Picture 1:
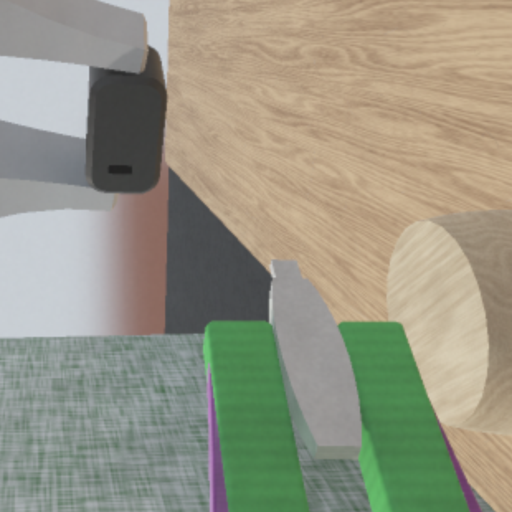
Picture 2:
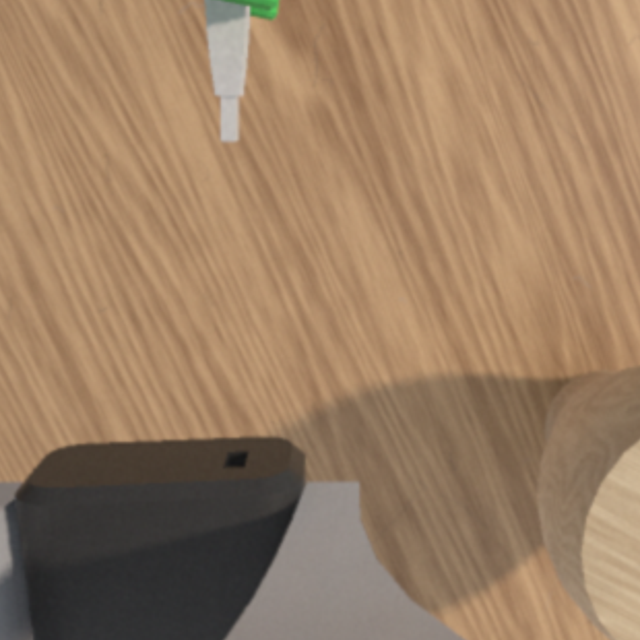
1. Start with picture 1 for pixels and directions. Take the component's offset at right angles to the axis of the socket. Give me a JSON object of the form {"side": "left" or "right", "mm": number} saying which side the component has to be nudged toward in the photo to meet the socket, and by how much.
{"side": "left", "mm": 23.5}
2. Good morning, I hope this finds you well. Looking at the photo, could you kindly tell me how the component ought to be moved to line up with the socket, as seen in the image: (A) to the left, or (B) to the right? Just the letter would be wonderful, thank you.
A
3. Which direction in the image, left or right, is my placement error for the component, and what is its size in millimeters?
Right, 23.5 mm
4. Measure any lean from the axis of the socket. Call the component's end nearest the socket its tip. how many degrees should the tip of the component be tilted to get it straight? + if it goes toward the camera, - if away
-3°
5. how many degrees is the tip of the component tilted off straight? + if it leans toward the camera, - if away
+3°
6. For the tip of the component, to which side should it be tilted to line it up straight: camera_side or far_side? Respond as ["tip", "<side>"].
["tip", "far_side"]
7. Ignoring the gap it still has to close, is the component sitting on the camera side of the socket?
No
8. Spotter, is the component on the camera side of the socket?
No
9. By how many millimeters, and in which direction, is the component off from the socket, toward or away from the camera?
5.1 mm away from the camera
